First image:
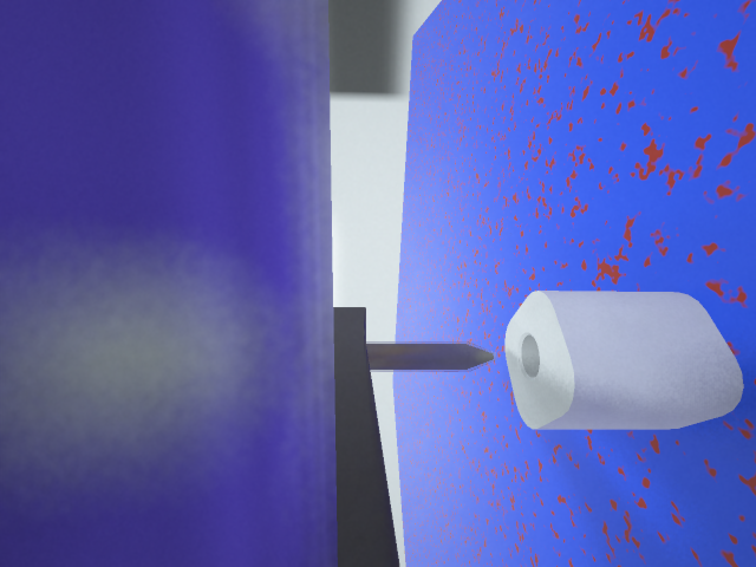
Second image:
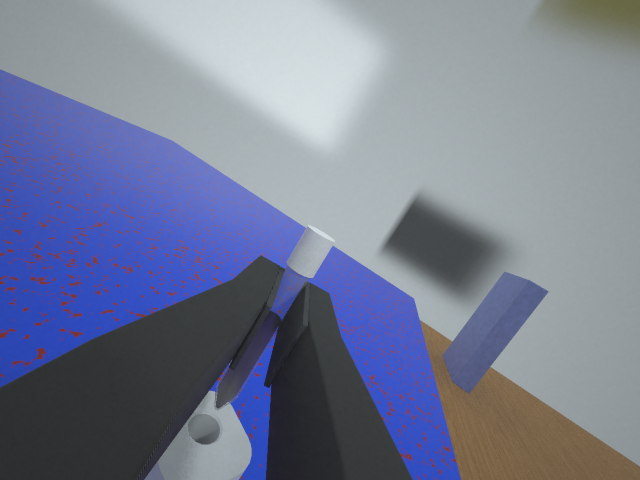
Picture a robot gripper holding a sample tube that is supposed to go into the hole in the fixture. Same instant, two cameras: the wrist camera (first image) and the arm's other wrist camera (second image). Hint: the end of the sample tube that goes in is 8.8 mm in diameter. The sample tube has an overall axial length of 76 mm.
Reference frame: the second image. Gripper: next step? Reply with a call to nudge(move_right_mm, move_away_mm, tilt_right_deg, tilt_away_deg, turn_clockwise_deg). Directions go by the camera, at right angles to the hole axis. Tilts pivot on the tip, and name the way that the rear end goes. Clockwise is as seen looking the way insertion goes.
nudge(-0.1, 0.5, 0, 0, 0)
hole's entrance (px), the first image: (528, 356)
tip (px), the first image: (495, 356)
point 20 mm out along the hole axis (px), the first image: (461, 355)
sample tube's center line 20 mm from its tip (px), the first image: (428, 356)
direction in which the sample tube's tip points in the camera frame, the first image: [1.00, 0.00, 0.02]
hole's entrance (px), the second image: (205, 426)
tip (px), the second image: (217, 407)
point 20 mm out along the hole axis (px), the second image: (229, 386)
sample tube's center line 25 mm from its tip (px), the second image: (248, 355)
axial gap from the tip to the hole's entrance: 10.1 mm
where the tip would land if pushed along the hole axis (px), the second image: (204, 428)
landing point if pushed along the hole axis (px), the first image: (528, 356)
